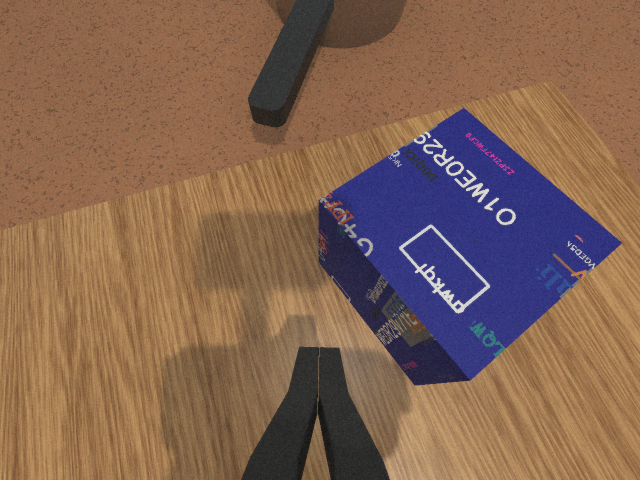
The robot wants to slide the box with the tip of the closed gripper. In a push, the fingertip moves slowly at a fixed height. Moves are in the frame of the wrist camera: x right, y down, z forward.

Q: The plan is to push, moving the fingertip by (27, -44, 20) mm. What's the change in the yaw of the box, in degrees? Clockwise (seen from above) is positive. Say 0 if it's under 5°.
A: 13

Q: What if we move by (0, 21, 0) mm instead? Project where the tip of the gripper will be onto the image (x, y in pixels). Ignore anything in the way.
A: (318, 412)

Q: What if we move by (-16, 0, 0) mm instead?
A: (276, 358)

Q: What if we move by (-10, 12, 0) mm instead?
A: (293, 389)

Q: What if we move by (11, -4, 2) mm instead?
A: (347, 345)

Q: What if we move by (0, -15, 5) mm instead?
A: (318, 317)

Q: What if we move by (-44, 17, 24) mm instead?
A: (222, 377)

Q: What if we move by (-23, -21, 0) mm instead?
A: (259, 303)

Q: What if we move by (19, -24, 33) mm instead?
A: (358, 285)
